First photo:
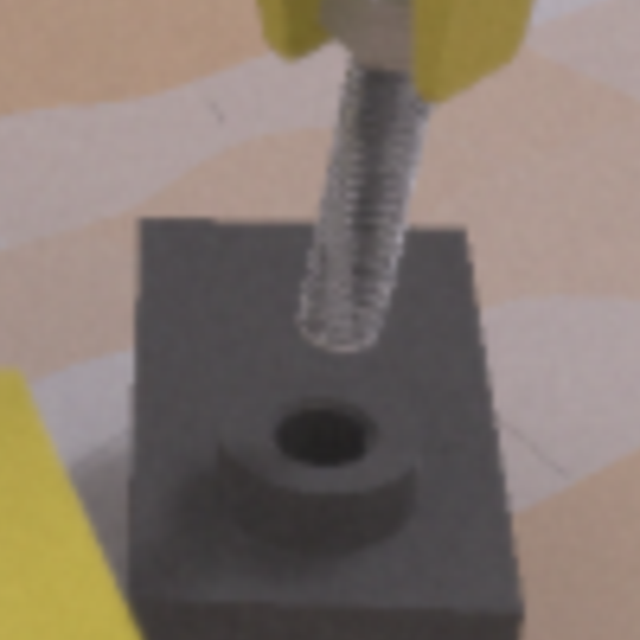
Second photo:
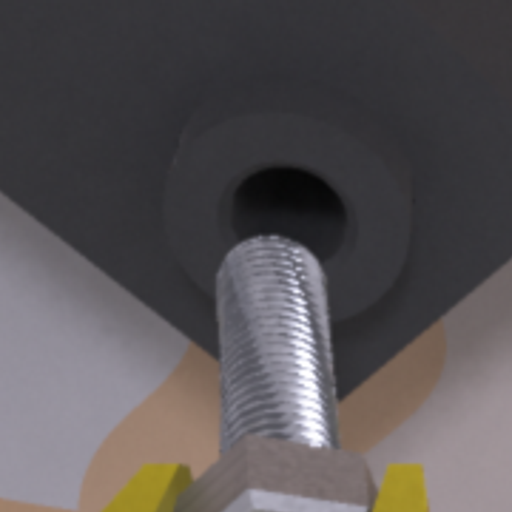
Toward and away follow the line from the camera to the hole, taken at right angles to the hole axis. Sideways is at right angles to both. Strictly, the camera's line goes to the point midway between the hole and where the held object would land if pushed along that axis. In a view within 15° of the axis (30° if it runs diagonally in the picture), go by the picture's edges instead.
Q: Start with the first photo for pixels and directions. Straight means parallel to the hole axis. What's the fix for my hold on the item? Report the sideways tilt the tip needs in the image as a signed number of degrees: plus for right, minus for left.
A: 5°
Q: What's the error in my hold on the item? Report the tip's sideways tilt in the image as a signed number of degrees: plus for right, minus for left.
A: -5°
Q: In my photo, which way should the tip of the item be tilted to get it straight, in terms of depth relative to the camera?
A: Toward the camera
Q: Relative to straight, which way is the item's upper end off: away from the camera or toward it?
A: Its upper end is off toward the camera.
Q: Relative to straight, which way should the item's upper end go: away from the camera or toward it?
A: Its upper end should go away from the camera.
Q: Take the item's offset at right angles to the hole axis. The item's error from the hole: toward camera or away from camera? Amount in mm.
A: Away from camera, 1.0 mm.
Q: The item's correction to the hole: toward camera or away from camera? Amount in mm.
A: Toward camera, 1.0 mm.
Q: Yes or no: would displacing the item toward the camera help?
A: Yes
